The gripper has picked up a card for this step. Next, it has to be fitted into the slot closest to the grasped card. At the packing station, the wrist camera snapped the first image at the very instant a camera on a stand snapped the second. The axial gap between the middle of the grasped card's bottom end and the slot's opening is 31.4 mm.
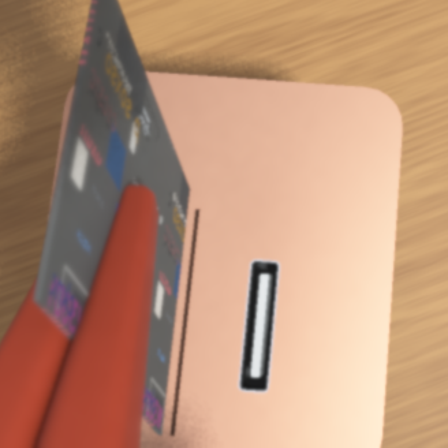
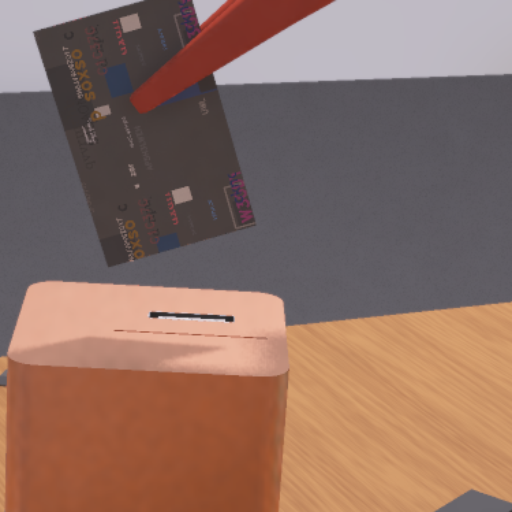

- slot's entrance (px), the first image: [185, 319]
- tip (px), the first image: [175, 303]
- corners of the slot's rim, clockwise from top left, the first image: [194, 213], [199, 213], [175, 431], [170, 431]
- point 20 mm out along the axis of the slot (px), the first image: [168, 322]
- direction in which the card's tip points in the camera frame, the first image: [0.00, 0.53, 0.85]
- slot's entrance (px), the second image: [190, 334]
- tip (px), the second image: [182, 246]
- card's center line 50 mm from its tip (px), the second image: [141, 111]
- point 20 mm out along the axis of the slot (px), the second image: [193, 280]
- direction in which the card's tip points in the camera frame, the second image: [0.25, 0.90, 0.36]
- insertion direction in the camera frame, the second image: [-0.08, 0.94, 0.34]
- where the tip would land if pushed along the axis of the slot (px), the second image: [178, 330]
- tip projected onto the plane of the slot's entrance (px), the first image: [200, 301]

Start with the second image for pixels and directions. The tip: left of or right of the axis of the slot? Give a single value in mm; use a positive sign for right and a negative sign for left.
-4.6

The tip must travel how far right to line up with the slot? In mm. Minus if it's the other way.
4.6

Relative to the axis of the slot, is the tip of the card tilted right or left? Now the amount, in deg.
right, 19°

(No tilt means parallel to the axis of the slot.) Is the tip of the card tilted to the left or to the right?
The tip is tilted to the right.

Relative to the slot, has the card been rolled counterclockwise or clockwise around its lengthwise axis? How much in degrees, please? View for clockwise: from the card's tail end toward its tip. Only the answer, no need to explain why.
counterclockwise, 4°

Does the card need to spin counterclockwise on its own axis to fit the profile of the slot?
no

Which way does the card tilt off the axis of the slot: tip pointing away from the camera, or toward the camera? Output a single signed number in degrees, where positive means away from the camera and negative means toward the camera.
1

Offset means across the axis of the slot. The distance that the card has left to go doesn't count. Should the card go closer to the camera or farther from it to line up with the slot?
Closer

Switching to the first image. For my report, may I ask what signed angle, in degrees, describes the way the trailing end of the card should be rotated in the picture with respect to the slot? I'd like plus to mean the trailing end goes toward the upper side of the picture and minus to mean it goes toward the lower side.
-19°
